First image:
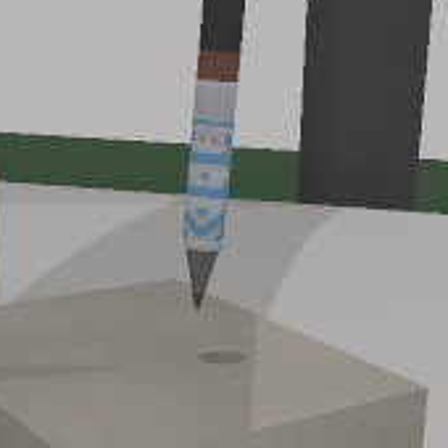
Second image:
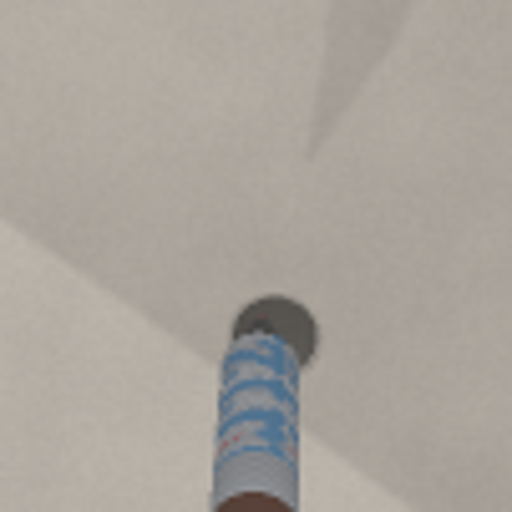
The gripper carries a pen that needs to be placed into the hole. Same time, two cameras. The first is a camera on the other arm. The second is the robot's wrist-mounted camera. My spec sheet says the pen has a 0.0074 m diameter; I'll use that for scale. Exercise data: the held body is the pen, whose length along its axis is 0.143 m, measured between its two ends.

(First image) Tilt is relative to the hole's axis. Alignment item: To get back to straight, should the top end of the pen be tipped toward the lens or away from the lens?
The top end should be tipped 4° toward the lens.

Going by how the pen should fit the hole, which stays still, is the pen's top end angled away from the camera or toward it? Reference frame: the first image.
The top end is angled 4 degrees away from the camera.

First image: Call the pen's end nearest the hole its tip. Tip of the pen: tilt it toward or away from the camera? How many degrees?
Away, 4°

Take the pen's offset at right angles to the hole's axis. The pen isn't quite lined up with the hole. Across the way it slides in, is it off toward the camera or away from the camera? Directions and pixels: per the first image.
toward

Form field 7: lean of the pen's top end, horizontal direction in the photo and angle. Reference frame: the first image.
Right, 3°

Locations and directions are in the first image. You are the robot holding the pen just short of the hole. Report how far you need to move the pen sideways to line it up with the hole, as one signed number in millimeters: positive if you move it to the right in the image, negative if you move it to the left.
+4.7 mm

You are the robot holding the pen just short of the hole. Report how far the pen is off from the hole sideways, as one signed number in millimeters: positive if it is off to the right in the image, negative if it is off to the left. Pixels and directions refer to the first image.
-4.7 mm

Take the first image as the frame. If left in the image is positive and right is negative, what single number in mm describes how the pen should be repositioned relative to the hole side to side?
-4.7 mm
